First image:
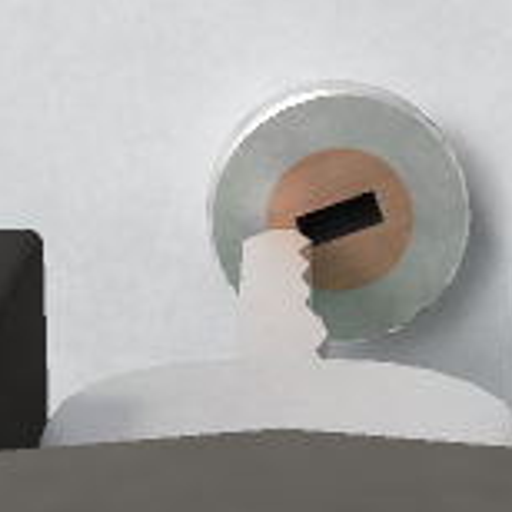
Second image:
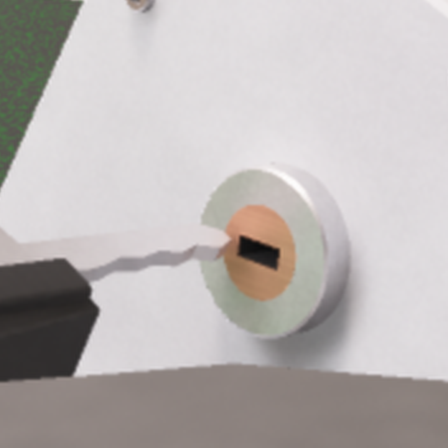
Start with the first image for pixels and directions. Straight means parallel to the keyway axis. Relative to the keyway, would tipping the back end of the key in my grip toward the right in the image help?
Yes
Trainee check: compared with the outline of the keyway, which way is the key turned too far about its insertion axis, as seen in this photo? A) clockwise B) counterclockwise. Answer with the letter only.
A
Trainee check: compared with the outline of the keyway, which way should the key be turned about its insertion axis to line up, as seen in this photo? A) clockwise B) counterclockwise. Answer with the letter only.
B
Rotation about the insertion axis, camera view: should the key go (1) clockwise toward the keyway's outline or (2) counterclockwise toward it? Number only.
2
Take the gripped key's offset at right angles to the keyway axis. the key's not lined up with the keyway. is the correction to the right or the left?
to the right
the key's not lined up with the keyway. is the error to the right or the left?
to the left
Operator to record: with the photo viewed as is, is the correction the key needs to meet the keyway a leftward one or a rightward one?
Rightward
